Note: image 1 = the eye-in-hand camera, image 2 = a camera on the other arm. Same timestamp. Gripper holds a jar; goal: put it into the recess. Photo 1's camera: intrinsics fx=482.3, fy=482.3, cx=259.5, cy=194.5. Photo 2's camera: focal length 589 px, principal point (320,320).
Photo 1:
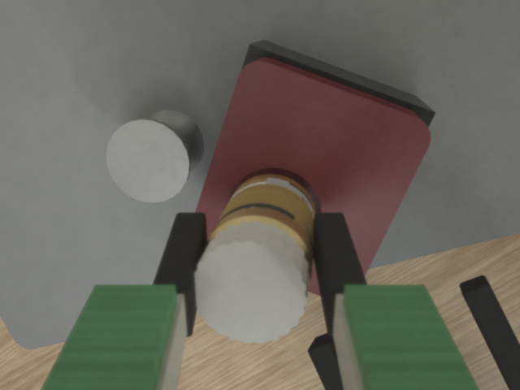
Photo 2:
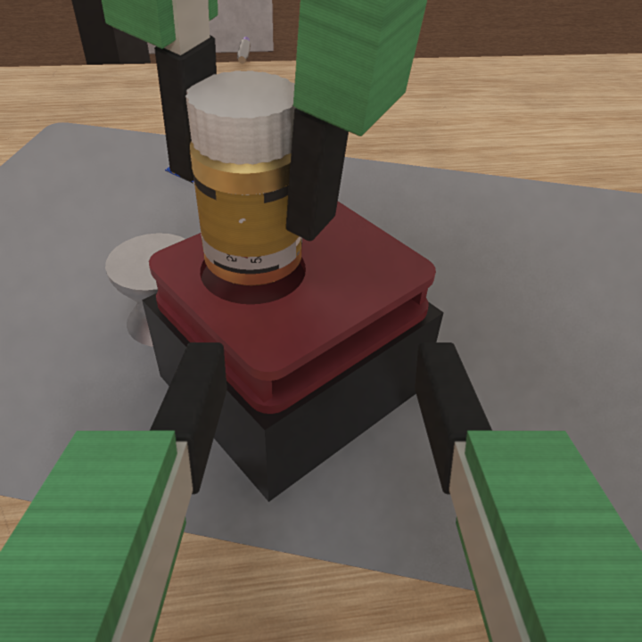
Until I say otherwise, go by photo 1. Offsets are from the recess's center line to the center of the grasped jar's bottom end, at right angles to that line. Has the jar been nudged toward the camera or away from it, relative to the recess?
Toward it
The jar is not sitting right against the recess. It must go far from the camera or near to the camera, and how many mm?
Far from the camera, by 0.8 mm.
